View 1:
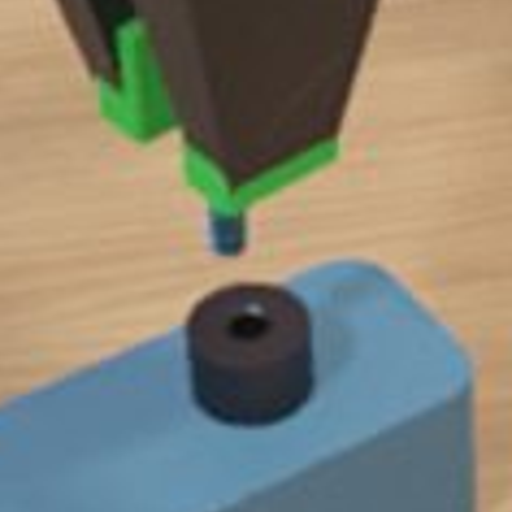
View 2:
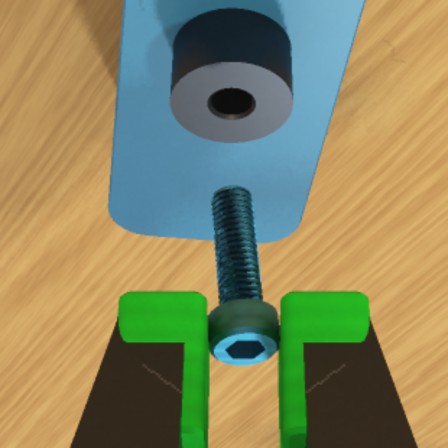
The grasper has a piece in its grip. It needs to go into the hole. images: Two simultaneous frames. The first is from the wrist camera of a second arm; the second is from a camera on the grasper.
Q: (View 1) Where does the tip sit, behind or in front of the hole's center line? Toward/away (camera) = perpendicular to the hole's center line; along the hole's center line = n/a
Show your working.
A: View 1: tip at (227,245), hole at (247,323)
View 2: tip at (231,197), hole at (231,104)
Let g be the gap along the axis, d the offset away from view 1's camera, and s the offset to the right in view 1
s ≈ -1.6 mm
In view 1 it looks 9.1 mm out along the axis: 0.76 g + 0.65 d = 9.1
In view 2 it looks 11.1 mm out along the axis: 0.75 g - 0.36 d - 0.55 s = 11.1
Solving: g = 13.0 mm, d = -1.2 mm
=> In front

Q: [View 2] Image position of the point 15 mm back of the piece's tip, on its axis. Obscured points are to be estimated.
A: (241,306)

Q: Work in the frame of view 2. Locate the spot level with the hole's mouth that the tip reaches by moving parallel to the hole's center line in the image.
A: (232,114)

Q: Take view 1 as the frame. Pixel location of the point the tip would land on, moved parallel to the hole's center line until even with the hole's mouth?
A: (235,331)
